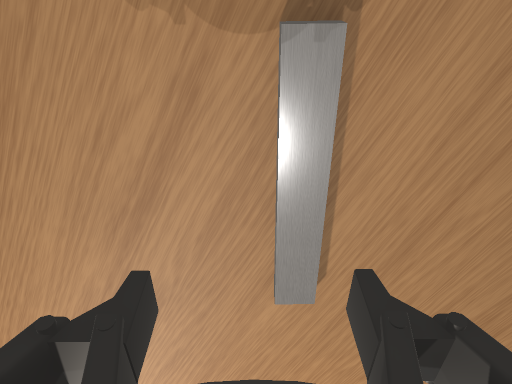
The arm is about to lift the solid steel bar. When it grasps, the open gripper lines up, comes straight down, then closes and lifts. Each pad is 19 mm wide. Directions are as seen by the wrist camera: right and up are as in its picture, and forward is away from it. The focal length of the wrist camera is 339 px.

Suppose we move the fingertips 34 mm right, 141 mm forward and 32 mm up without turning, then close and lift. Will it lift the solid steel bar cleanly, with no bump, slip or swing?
Yes.

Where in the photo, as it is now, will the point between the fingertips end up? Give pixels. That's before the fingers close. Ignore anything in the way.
(300, 192)
